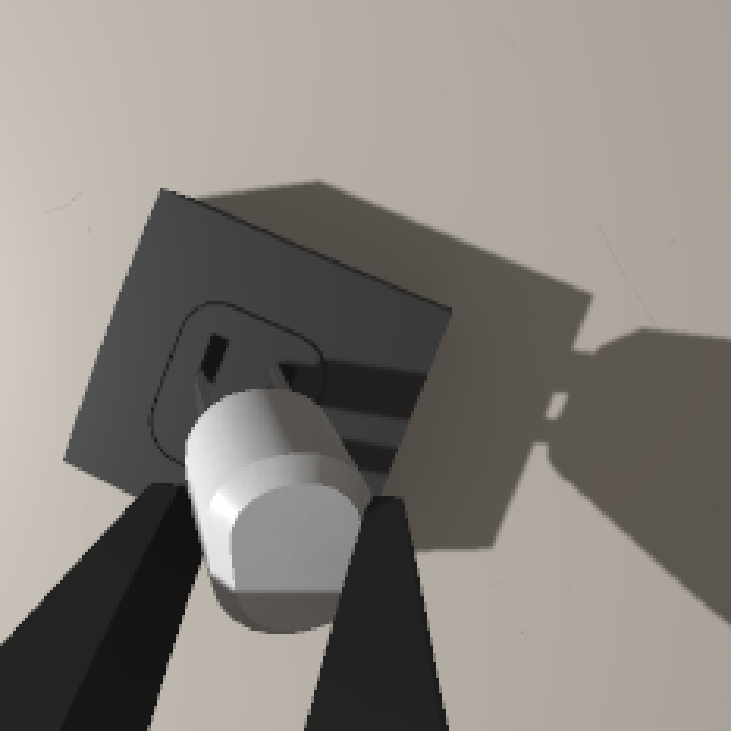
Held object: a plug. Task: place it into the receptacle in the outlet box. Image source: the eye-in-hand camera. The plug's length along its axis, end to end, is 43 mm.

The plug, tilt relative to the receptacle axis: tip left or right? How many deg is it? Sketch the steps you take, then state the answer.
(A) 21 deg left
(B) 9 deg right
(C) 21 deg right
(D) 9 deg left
Tip at x=238, y=412
30 mm back along its center line: x=275, y=506
If it were straight, that would be at x=191, y=444
The difference has a component of 75.5 px right
At about 6.95 px/mm, that's 75.5 / 6.95 = 10.9 mm
Its tail end leans asin(10.9 / 30) = 21° that way, so its tip points left
=> A
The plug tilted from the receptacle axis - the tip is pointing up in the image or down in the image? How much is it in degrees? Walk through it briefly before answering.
Tip at x=238, y=412
30 mm back along its center line: x=275, y=506
If it were straight, that would be at x=191, y=444
The difference has a component of 65.0 px down in the image
At about 7.06 px/mm, that's 65.0 / 7.06 = 9.2 mm
Its tail end leans asin(9.2 / 30) = 18° that way, so its tip points up in the image
=> 18 deg up
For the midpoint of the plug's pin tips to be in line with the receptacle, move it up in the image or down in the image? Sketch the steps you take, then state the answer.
Tip at x=238, y=412, receptacle at x=236, y=399
Gap along the axis ≈ 5.4 mm
Pushed straight in, it lands at x=245, y=408
Its miss has a component of 8.1 px down in the image
Scale that way ≈ 5.74 px/mm
Offset = 8.1 / 5.74 = 1.4 mm
=> up
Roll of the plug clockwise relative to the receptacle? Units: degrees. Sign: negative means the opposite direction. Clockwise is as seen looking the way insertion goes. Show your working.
Across its tip, its midline runs from x=197, y=417 to x=279, y=408
Matched to the receptacle, that would run from x=199, y=401 to x=277, y=423
So it's rolled about 24° counterclockwise
=> -24
